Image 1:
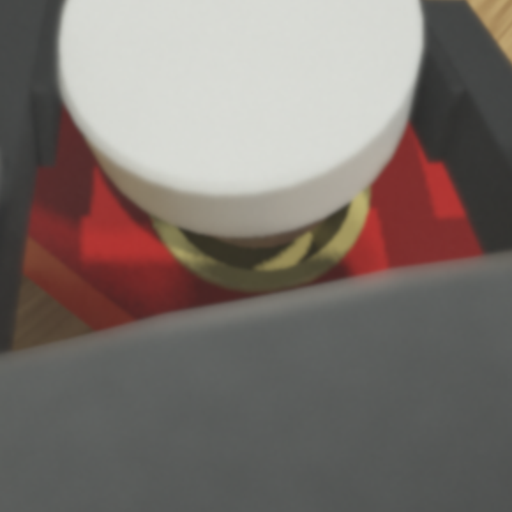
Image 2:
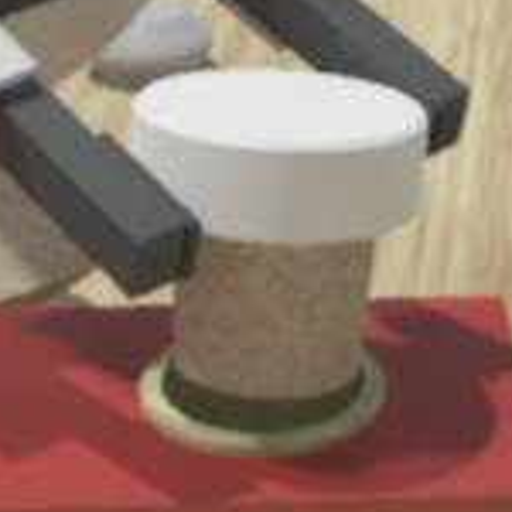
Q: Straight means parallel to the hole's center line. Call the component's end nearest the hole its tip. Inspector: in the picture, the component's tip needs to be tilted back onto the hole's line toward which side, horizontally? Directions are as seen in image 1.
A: Left
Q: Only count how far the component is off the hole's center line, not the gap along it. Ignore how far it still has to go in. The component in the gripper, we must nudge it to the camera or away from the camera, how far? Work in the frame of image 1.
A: To the camera, 1.1 mm.
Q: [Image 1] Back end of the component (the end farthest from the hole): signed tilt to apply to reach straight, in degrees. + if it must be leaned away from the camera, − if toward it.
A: 4°
